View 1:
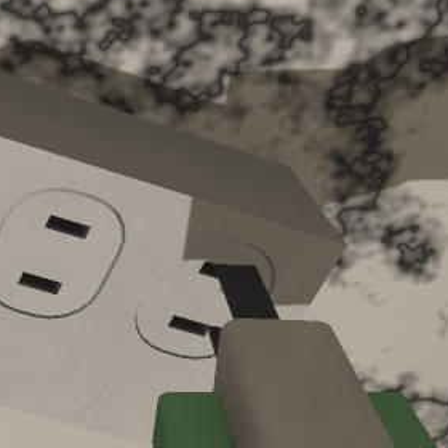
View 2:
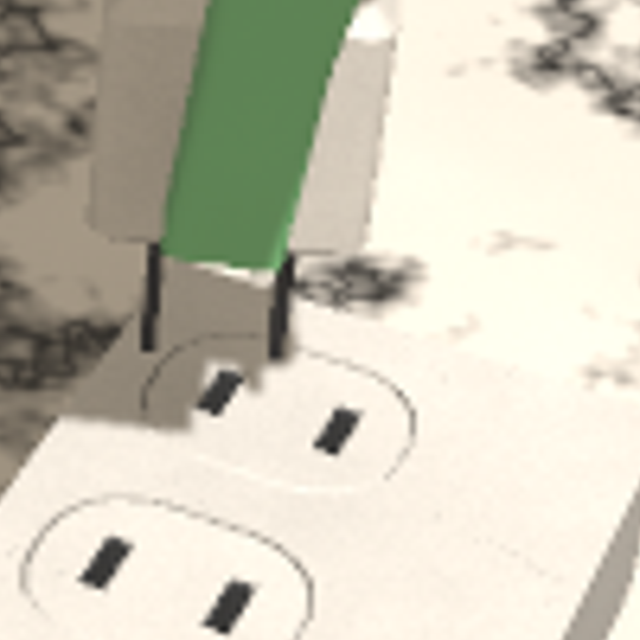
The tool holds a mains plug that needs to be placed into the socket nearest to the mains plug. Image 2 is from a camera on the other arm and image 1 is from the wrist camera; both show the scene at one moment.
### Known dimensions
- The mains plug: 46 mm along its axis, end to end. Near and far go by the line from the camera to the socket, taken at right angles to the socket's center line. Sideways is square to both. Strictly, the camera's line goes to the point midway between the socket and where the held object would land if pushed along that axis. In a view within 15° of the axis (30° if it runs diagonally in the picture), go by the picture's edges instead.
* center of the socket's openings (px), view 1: x=204, y=299
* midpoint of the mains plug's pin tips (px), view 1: x=231, y=298
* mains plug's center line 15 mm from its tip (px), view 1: x=259, y=373
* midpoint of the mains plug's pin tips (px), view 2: x=212, y=337
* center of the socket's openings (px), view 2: x=278, y=411
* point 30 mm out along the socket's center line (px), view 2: x=315, y=169
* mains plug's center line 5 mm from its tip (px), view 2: x=216, y=299
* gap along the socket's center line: 7.8 mm
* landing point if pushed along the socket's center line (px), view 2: x=204, y=397
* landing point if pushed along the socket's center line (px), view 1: x=215, y=265

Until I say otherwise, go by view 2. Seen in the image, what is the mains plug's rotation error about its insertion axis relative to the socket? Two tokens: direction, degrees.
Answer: anticlockwise 21

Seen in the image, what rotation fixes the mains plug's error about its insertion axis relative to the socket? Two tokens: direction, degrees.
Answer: clockwise 21

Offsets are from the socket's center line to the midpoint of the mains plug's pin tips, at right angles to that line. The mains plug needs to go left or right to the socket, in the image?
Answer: Right

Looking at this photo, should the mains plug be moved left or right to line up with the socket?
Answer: It should be moved right.

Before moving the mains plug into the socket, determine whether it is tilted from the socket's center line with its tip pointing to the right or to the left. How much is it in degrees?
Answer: 1 degree right

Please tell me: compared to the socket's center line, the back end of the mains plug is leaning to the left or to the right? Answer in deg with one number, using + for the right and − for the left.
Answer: -1

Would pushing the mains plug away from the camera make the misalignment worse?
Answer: Yes

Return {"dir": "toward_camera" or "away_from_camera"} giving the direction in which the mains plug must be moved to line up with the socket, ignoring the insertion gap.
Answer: {"dir": "toward_camera"}

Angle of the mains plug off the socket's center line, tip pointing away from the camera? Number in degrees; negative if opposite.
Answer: 4

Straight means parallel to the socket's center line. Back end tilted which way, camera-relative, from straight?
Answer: Toward the camera.
